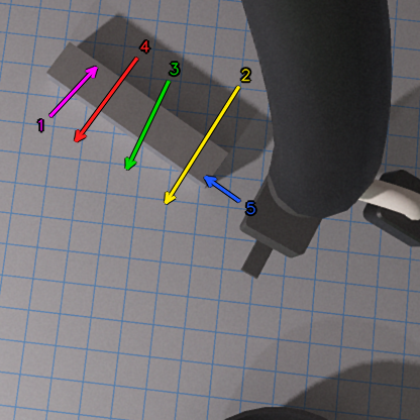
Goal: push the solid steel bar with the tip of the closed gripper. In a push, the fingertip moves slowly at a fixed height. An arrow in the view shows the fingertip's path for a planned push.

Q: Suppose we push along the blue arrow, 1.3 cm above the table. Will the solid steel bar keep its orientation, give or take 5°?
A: Yes
